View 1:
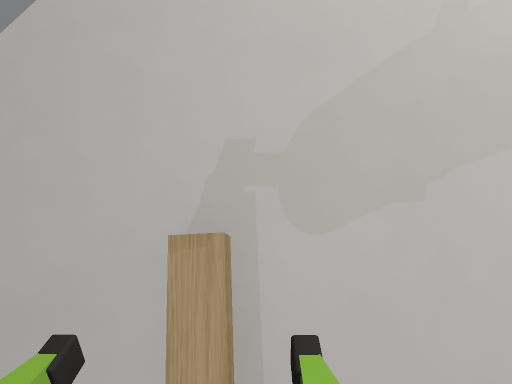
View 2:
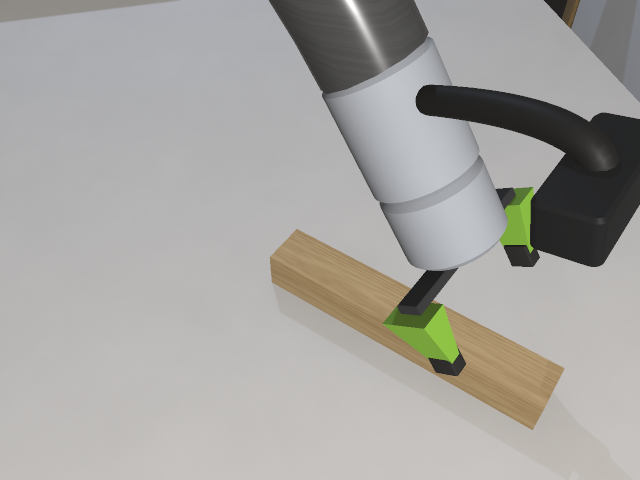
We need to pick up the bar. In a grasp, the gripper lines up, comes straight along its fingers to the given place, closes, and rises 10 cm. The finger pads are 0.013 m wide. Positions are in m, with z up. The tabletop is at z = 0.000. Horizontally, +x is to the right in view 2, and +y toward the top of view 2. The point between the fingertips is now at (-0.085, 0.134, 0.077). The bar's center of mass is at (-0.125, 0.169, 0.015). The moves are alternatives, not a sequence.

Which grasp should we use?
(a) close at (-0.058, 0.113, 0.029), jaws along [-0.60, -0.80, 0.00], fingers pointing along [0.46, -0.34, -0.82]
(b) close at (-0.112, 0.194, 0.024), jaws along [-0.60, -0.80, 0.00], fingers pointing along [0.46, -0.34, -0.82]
(a)

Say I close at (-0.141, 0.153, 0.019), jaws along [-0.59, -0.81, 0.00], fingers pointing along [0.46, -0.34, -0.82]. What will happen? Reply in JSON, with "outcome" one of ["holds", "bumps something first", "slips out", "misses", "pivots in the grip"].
{"outcome": "holds"}

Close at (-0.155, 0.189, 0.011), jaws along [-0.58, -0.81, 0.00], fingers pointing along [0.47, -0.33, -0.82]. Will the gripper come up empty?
No.

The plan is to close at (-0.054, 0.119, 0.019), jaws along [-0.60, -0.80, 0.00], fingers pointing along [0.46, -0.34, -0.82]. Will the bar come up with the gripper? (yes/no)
yes

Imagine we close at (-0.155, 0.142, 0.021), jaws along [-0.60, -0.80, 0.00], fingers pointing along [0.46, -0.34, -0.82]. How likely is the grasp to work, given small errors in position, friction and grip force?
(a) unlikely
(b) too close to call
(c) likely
a

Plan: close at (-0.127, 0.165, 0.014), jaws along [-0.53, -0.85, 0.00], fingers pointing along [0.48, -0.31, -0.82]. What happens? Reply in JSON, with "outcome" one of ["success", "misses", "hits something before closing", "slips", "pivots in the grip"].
{"outcome": "success"}

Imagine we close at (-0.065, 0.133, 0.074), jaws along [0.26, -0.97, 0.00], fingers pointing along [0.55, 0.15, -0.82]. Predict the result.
The fingers miss it, and close on air.

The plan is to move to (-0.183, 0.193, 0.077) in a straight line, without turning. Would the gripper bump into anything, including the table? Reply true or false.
false

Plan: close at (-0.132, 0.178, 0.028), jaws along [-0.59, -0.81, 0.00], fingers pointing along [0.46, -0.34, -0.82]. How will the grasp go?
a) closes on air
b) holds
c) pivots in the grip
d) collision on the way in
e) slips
b

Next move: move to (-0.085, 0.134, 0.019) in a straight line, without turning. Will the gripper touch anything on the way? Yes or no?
No
